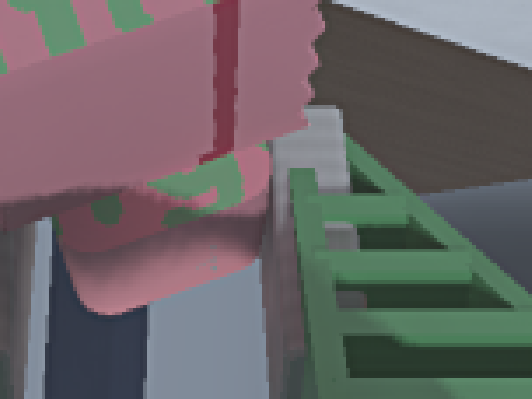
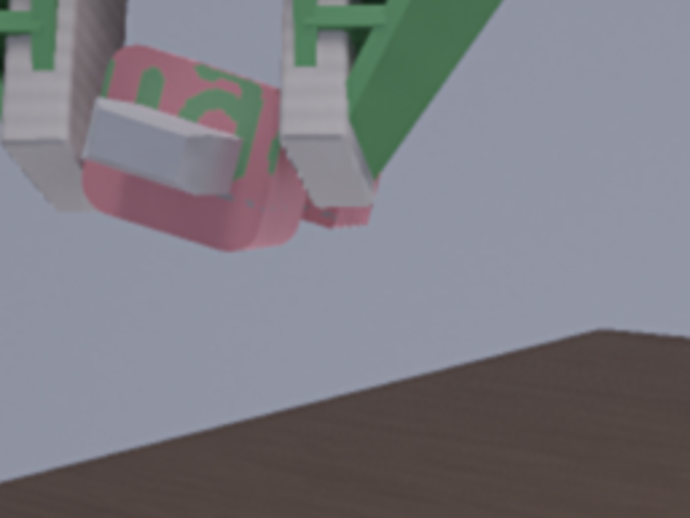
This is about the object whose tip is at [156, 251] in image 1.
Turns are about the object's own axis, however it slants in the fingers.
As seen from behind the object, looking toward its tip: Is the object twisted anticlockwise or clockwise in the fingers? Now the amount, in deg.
19.3° anticlockwise
